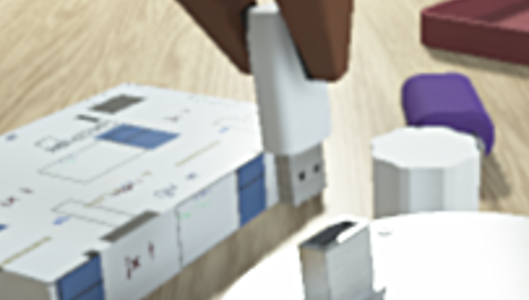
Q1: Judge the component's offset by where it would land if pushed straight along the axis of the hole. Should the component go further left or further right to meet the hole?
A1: right
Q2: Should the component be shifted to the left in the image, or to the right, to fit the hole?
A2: It should be shifted to the right.
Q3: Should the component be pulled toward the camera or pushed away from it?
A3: pulled
